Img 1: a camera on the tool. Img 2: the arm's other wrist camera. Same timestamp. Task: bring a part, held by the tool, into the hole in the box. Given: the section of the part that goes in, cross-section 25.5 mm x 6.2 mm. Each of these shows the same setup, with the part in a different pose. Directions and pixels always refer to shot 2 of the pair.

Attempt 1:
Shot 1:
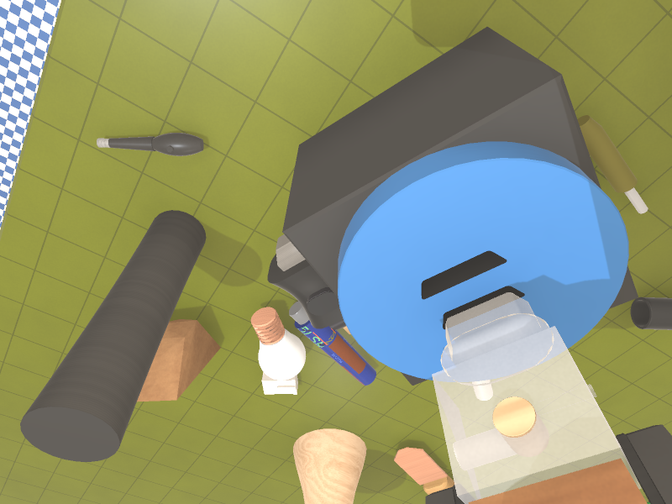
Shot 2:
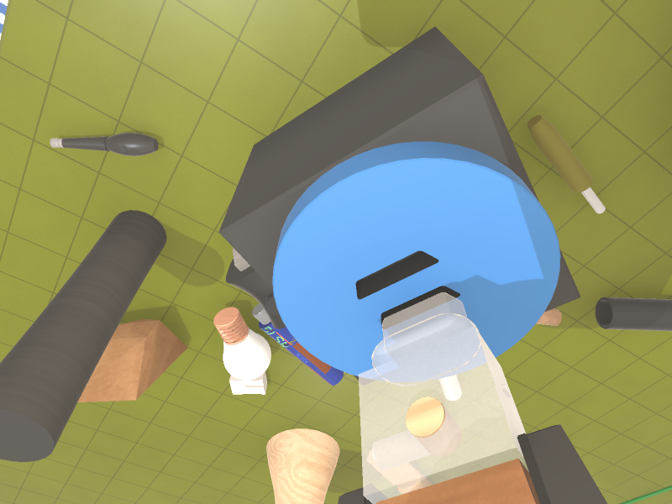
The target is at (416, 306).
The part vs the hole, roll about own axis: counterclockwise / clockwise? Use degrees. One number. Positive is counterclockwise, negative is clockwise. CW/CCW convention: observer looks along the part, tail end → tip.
0

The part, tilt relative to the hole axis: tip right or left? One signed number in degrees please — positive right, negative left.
0

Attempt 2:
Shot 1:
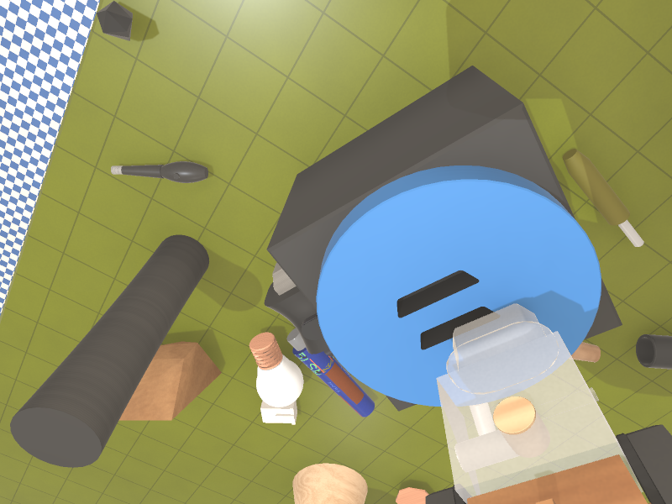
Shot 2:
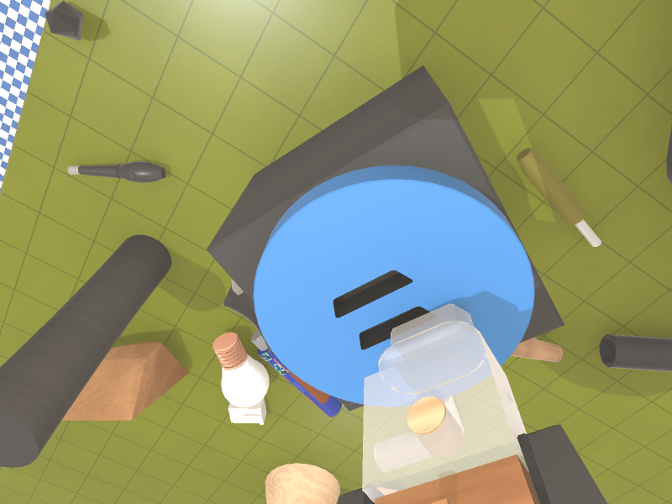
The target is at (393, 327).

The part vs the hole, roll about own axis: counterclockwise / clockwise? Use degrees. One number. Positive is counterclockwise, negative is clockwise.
-1

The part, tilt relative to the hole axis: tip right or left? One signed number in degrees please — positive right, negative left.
0
